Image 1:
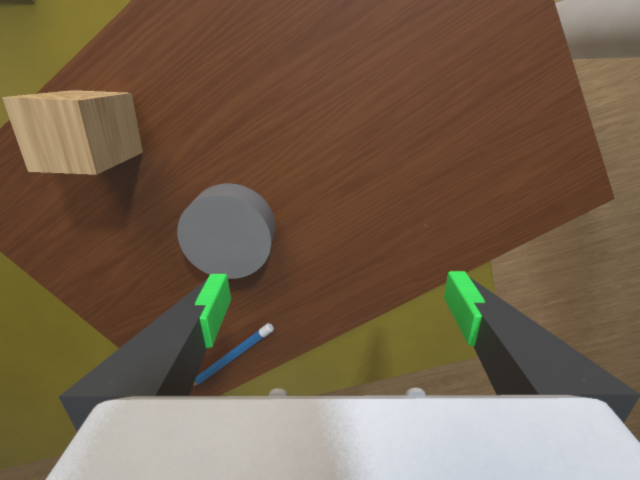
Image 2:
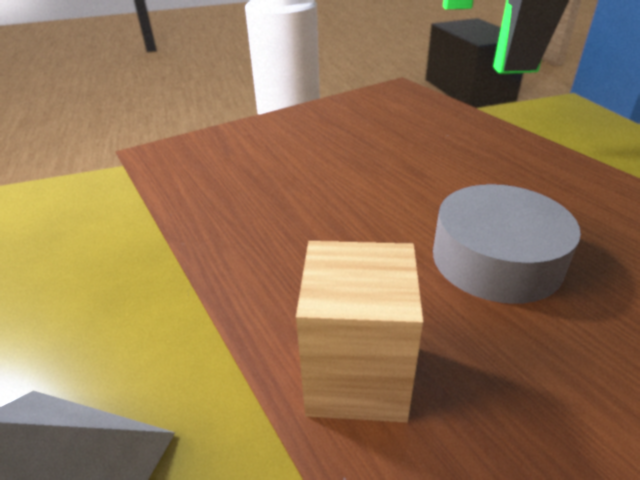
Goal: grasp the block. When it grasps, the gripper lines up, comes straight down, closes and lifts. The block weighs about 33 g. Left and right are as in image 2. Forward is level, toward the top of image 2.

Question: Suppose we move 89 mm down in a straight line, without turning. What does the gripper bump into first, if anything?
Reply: The cylinder
